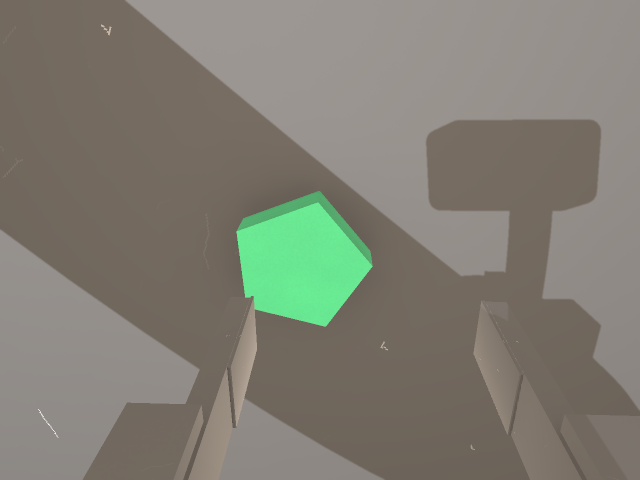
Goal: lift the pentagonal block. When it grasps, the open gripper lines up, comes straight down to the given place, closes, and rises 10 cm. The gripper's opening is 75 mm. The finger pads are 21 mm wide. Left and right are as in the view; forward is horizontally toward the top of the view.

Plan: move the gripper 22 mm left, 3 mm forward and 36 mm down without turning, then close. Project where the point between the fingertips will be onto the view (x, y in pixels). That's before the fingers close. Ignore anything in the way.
(306, 269)

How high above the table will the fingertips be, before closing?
20 mm

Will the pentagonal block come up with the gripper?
No.
